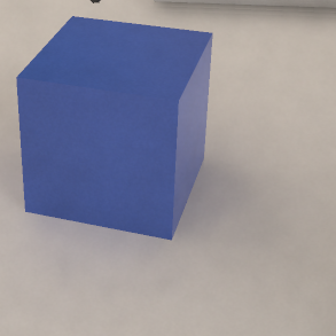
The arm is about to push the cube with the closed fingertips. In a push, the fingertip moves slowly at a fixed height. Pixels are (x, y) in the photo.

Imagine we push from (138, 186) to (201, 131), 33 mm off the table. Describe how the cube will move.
It slides, and turns counterclockwise by about 35° (seen from above).
